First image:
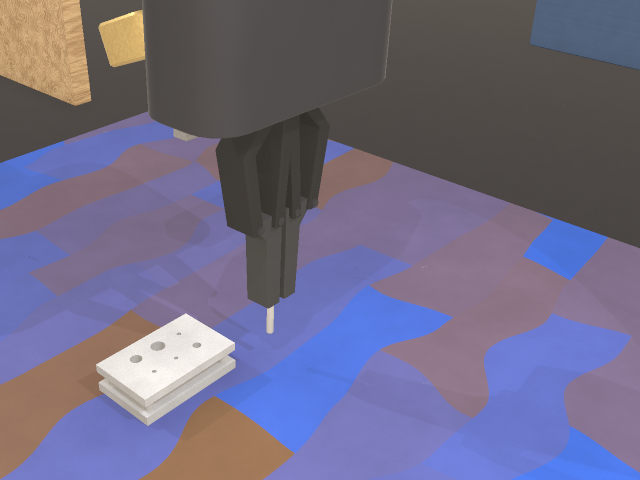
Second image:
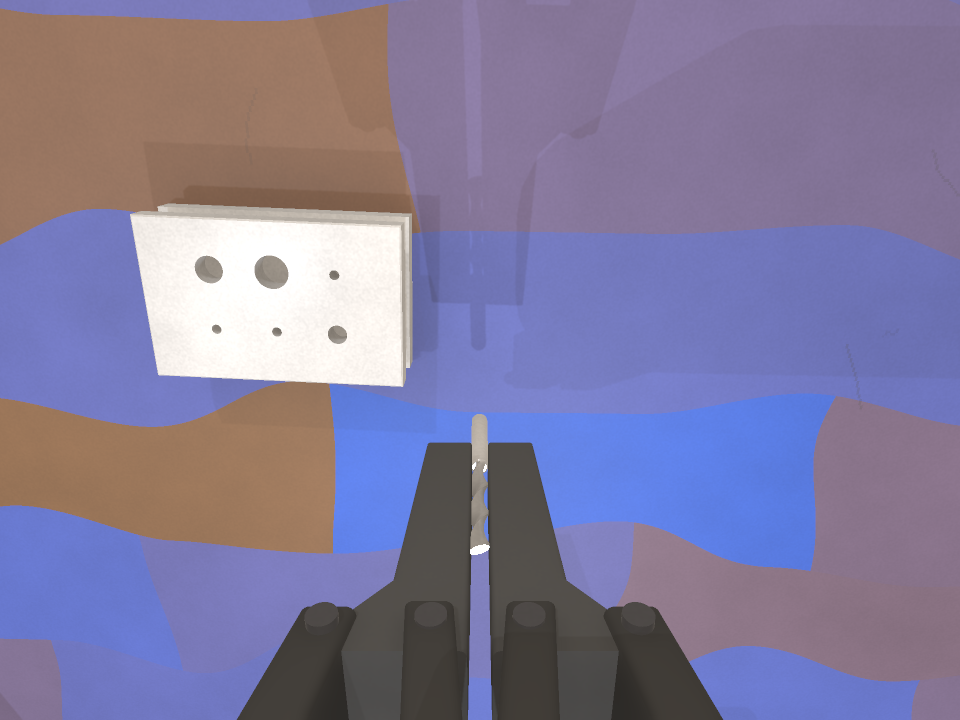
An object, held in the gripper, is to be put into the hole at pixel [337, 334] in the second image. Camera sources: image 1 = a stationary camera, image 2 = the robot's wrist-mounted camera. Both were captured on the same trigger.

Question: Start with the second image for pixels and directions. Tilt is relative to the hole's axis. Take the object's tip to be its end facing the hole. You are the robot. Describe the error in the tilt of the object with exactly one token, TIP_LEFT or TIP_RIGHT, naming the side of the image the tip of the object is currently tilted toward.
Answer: TIP_LEFT

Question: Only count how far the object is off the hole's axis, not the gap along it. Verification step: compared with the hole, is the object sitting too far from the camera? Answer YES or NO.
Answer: YES

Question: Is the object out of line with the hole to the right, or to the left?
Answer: right
